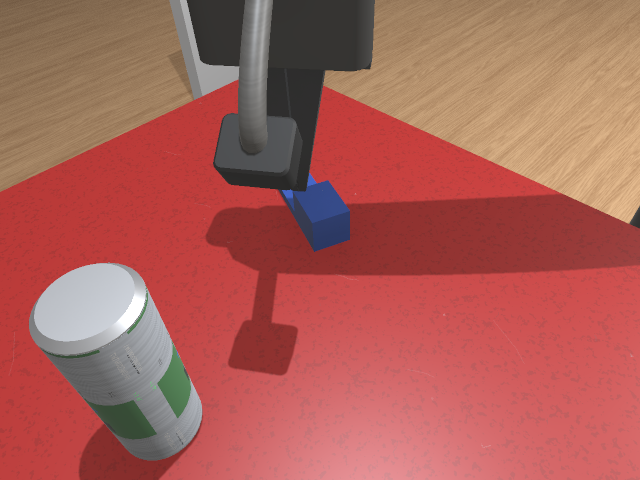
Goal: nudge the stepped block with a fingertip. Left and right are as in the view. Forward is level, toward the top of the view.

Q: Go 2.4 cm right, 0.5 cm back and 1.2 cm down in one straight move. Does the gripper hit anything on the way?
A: Yes.
